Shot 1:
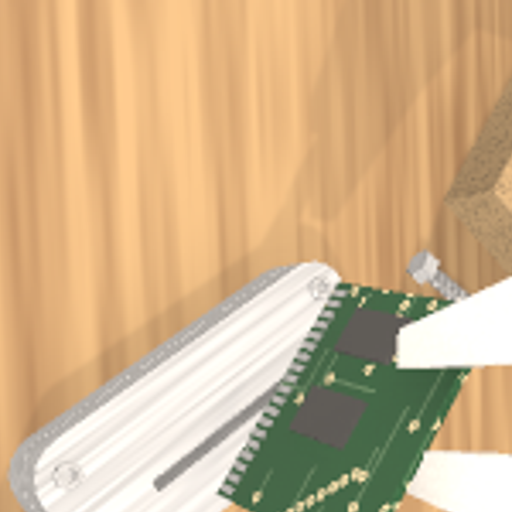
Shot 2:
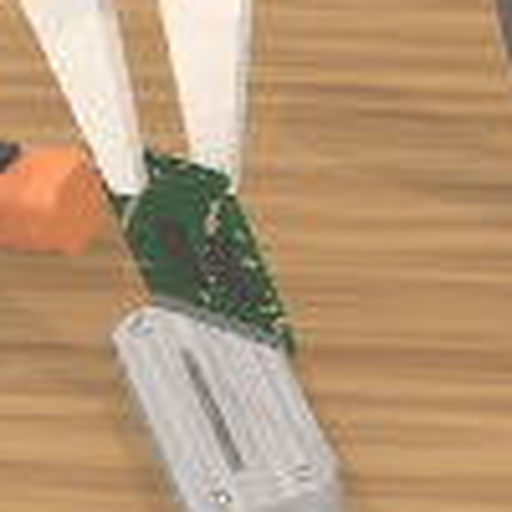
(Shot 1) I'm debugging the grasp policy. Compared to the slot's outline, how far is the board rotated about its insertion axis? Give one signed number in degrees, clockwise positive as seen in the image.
-27°
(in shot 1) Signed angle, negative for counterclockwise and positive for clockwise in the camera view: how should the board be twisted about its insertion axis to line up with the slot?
27°
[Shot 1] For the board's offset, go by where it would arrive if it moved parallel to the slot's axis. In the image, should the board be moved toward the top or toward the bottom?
Bottom
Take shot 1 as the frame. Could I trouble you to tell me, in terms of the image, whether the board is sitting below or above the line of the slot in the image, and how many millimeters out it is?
Above, 5.0 mm
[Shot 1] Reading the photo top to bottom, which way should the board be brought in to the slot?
Toward the bottom
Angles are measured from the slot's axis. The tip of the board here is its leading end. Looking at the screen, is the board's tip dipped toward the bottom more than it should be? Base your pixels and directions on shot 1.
No
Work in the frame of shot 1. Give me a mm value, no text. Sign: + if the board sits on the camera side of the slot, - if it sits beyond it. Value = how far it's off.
3.0
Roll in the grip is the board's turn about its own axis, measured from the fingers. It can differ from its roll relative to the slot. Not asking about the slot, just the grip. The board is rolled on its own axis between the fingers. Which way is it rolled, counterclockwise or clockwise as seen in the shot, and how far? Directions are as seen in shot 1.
Clockwise, 28°
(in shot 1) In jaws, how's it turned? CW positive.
+28°
